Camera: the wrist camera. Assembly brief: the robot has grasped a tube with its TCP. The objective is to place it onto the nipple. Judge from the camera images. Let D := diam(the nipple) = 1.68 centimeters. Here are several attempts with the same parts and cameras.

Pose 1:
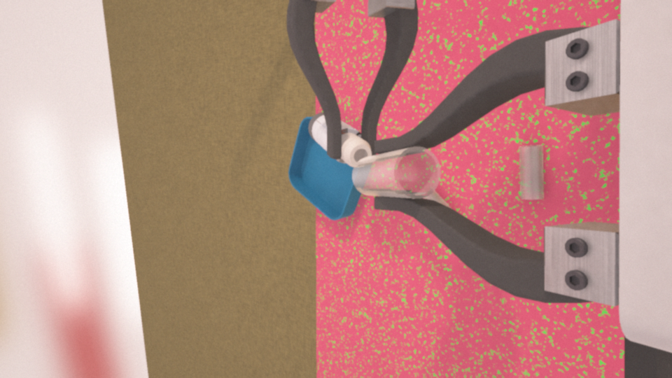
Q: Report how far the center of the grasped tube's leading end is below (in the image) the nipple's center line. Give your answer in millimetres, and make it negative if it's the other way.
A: 3.8
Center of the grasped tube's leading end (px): (370, 176)
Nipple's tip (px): (360, 155)
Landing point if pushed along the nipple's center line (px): (354, 162)
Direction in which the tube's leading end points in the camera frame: [-0.28, -0.01, 0.96]

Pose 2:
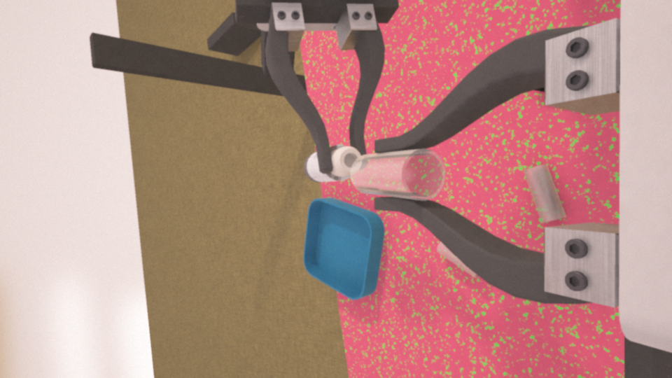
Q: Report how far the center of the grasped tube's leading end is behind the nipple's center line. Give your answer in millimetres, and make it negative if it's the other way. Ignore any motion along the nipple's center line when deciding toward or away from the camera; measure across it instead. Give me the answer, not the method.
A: 0.8
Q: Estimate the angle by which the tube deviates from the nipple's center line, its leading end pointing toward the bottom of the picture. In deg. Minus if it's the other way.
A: -2.9
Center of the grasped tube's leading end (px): (368, 173)
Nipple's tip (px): (351, 160)
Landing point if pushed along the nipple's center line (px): (354, 175)
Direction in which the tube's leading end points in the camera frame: [-0.35, -0.04, 0.93]

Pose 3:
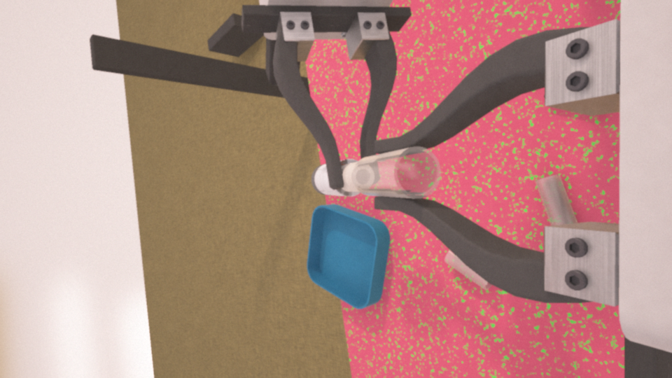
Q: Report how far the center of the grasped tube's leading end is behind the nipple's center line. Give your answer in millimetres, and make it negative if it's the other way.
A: 0.0
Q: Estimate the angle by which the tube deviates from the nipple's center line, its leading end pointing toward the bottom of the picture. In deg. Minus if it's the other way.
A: 0.0
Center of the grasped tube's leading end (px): (370, 176)
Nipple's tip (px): (363, 176)
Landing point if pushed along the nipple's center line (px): (363, 176)
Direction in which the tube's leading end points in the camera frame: [-0.28, -0.01, 0.96]

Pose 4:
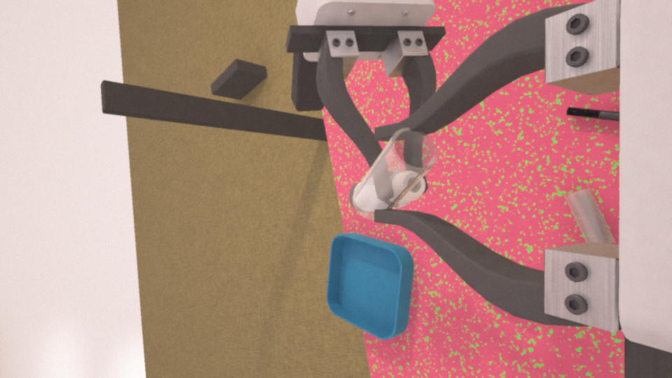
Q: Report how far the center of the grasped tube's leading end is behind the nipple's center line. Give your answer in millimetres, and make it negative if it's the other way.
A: -27.9
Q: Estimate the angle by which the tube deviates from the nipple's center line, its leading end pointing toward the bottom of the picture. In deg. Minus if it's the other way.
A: 20.3
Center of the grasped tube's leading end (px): (371, 202)
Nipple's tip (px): (414, 184)
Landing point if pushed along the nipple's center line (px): (368, 202)
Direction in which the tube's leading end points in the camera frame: [-0.26, 0.45, 0.85]

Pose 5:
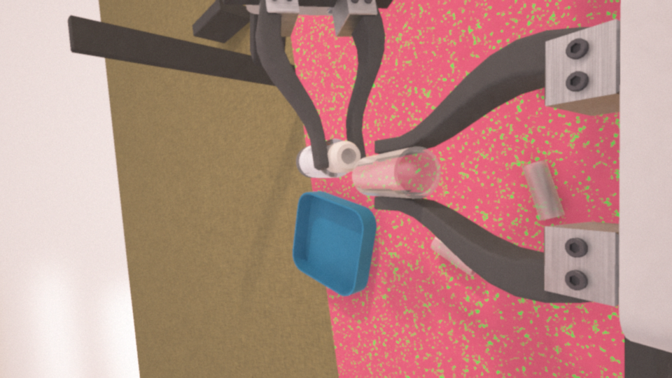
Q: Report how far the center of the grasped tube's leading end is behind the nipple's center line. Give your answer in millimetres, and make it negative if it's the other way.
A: 8.4
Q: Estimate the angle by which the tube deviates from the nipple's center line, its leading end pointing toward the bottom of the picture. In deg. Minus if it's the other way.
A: 1.6
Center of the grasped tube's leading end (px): (370, 176)
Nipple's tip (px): (348, 156)
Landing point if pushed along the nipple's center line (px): (365, 176)
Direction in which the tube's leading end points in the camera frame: [-0.28, -0.01, 0.96]

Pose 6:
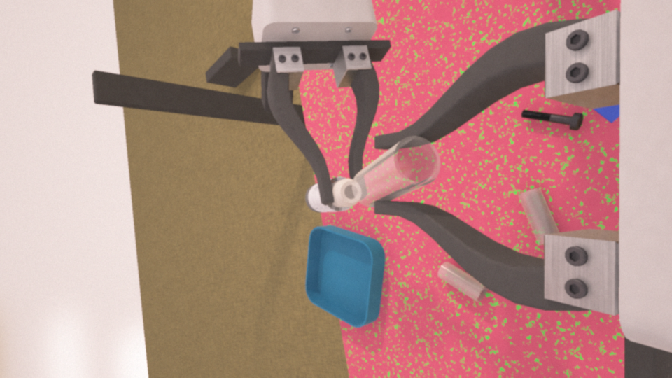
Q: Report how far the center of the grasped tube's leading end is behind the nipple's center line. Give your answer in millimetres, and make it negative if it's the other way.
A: -0.1
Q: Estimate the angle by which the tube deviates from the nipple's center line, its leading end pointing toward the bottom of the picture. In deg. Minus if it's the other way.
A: 8.1
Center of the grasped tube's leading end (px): (370, 188)
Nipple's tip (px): (351, 191)
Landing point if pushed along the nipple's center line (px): (351, 191)
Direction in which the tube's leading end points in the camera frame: [-0.28, 0.21, 0.94]

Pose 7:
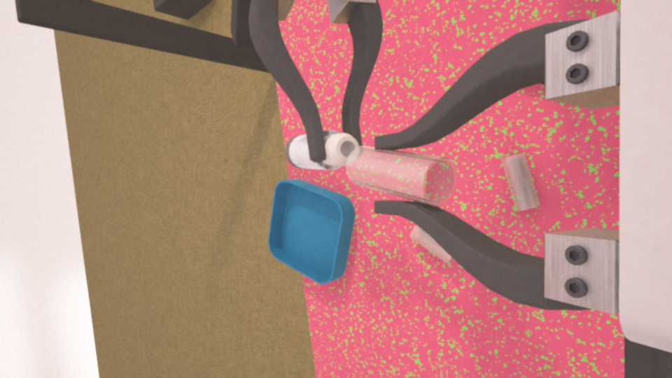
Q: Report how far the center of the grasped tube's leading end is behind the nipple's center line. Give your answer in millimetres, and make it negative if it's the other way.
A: 5.2
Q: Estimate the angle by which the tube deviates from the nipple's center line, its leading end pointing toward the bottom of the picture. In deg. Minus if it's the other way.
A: -7.1
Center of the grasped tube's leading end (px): (361, 165)
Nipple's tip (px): (347, 149)
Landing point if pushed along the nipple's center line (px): (357, 165)
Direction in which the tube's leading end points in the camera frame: [-0.57, -0.18, 0.80]

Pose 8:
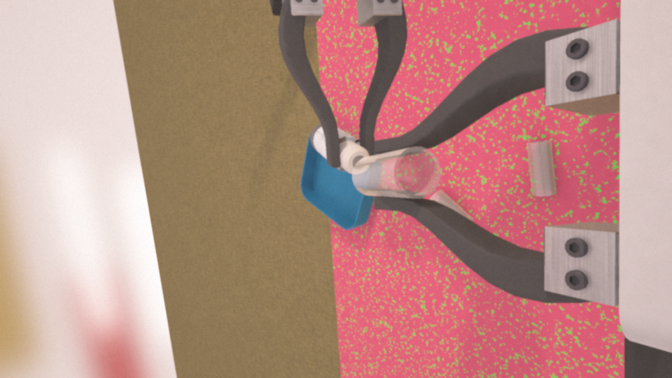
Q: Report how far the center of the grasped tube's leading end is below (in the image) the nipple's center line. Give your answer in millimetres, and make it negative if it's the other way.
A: 0.9
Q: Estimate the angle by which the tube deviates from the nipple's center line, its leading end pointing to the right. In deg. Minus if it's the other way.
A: -0.7
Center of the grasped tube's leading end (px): (370, 176)
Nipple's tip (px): (359, 162)
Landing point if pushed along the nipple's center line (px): (354, 164)
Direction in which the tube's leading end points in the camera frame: [-0.28, -0.01, 0.96]
